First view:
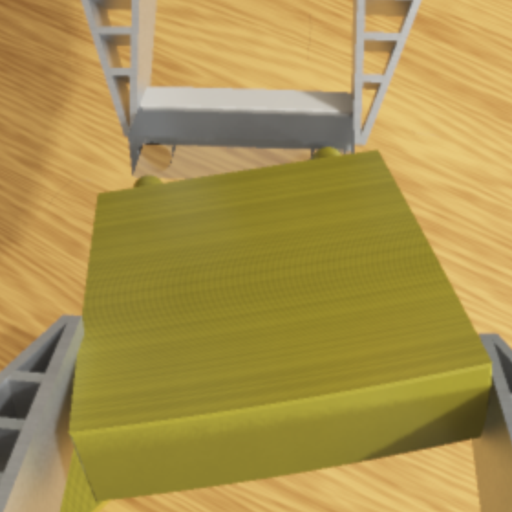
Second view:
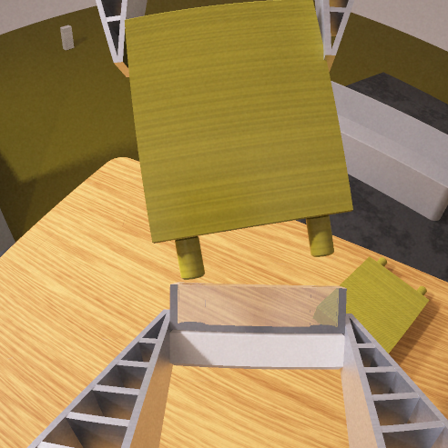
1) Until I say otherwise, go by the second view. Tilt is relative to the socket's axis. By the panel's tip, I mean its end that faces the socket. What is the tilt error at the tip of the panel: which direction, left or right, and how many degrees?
Right, 10°

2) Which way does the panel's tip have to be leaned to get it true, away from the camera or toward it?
Toward

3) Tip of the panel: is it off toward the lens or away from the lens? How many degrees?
Away from the lens, 7°

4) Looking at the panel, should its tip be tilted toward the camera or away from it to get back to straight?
toward
